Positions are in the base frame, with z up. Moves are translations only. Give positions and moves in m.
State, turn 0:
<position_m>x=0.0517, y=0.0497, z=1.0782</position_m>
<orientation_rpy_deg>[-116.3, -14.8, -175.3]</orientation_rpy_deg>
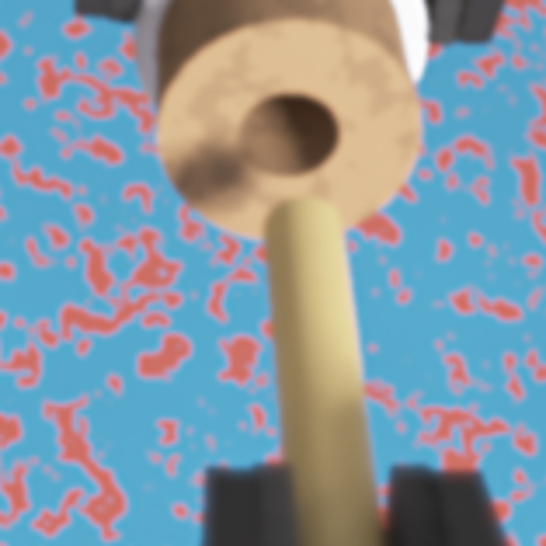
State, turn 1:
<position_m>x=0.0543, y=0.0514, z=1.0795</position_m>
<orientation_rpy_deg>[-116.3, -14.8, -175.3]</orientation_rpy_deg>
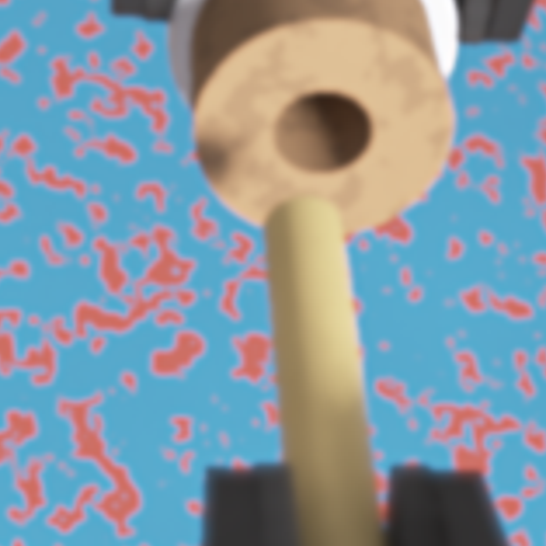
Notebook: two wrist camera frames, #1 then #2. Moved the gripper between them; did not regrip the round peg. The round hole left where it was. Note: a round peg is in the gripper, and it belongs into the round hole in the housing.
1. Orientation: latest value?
[-116.3, -14.8, -175.3]
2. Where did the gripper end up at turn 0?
x=0.0517, y=0.0497, z=1.0782
